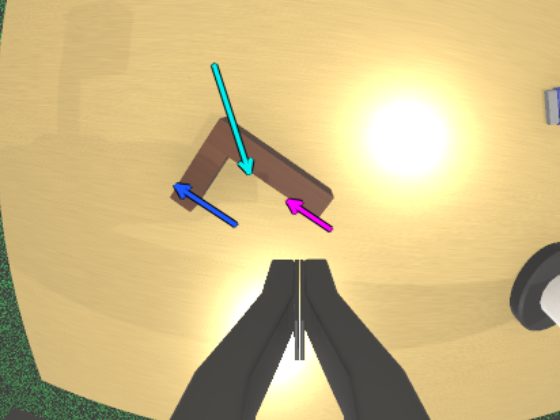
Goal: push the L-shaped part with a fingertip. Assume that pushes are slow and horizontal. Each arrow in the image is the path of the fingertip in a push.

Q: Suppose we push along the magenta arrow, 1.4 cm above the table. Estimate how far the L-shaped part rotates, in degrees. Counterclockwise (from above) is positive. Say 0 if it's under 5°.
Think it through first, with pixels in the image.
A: The push goes from (330, 229) to (288, 201).
In the image, it goes mostly left.
The center of mass is at (246, 168).
The push's line passes through the center of mass.
Pushing left, through the center of mass, slides it with almost no turn.
Answer: 0
